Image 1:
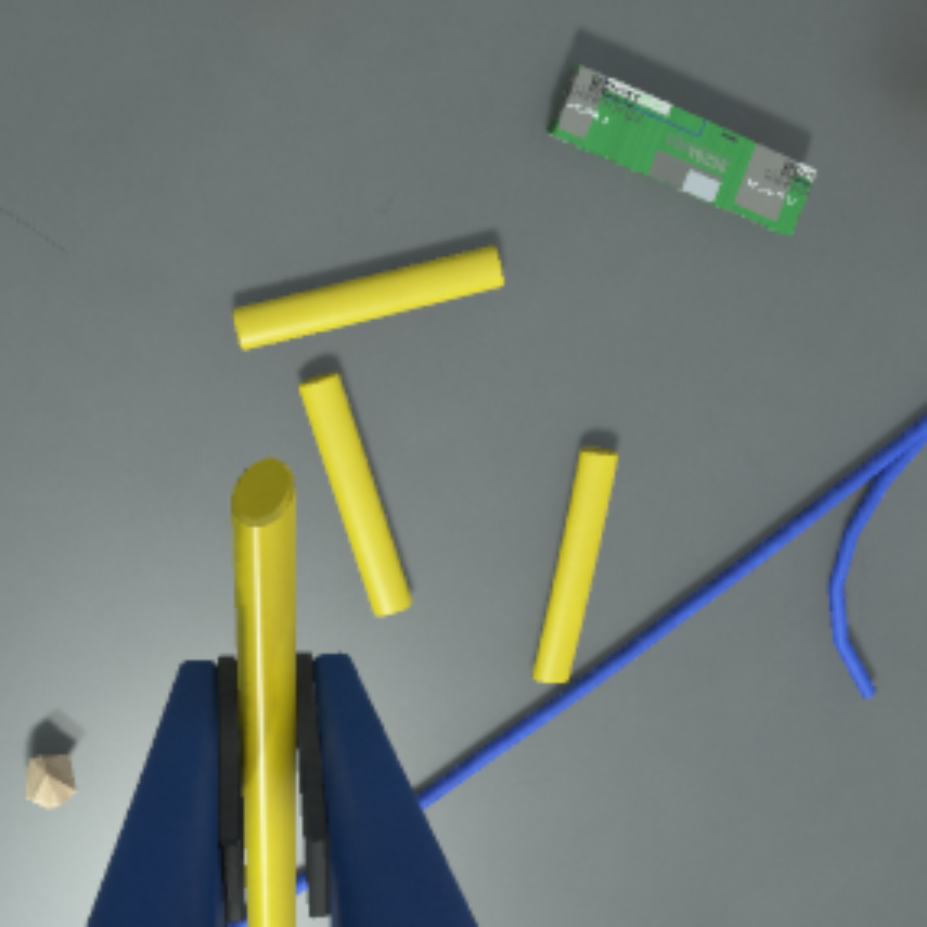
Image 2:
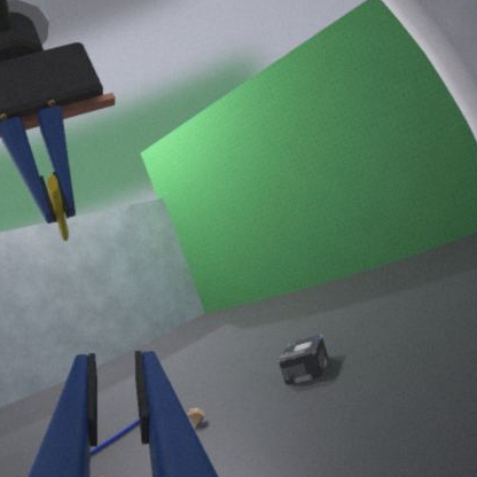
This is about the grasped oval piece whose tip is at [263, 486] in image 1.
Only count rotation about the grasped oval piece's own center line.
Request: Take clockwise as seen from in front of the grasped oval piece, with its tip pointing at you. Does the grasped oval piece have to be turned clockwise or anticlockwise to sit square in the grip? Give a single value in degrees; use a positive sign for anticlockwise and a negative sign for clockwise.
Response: +11
